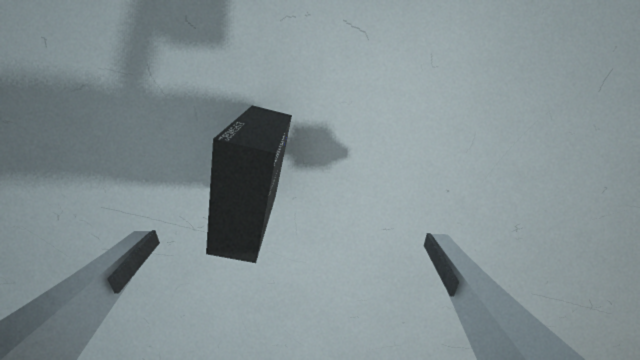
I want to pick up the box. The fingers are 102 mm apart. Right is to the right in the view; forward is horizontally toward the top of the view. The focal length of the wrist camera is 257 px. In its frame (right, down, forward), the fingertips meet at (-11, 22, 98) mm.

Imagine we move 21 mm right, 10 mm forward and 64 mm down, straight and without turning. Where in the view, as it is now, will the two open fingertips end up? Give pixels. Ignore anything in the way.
(250, 151) and (424, 153)

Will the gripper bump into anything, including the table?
Yes.
